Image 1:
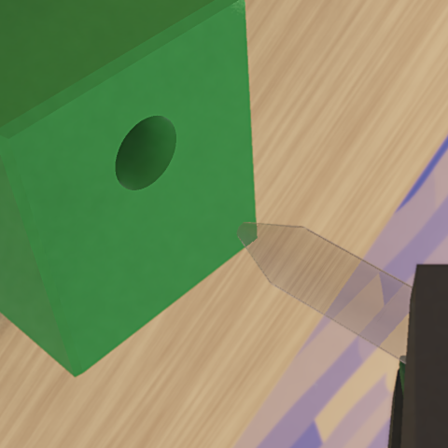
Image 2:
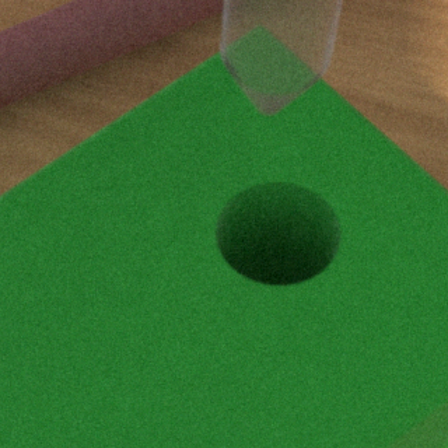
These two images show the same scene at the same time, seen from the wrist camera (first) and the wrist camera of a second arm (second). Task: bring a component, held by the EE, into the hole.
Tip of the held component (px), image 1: (241,229)
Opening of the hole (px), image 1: (146,153)
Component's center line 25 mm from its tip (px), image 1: (381,309)
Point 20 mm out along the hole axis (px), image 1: (235,211)
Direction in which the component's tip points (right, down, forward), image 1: [-0.78, -0.49, 0.39]
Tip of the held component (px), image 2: (268,104)
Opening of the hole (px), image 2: (278,232)
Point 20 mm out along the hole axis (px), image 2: (288,111)
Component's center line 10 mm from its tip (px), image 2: (277,39)
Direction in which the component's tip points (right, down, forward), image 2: [0.01, 0.40, 0.92]
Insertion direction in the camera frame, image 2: [0.05, 0.48, 0.88]
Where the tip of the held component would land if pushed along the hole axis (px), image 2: (259,238)
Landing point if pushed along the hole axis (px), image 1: (144,165)
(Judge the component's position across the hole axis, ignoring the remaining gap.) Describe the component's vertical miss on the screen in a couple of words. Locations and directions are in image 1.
Too far down
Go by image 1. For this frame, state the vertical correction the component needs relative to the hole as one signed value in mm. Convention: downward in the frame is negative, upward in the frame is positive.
+1.7 mm
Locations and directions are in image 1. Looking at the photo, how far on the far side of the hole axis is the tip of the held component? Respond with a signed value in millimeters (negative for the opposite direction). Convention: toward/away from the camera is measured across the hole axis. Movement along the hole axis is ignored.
1.2
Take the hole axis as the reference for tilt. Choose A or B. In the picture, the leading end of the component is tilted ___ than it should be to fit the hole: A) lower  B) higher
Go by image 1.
A
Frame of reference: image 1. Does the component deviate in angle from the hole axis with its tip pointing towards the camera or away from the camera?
Towards
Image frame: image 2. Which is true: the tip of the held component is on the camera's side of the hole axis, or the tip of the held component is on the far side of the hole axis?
Camera's side
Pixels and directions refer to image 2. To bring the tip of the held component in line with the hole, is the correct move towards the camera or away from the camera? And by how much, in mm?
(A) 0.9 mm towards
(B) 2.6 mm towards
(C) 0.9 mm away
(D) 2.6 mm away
C
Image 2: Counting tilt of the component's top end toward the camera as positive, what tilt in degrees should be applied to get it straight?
-5°
